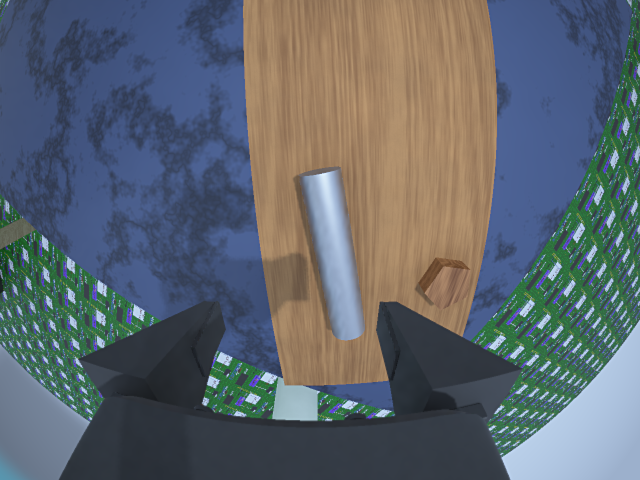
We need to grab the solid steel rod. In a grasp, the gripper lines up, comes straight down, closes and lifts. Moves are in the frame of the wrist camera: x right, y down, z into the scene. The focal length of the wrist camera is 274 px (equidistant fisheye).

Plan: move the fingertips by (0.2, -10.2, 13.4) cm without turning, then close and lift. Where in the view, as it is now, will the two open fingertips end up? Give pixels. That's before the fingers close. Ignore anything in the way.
(275, 166) and (348, 165)

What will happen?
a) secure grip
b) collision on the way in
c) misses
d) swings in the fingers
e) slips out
e
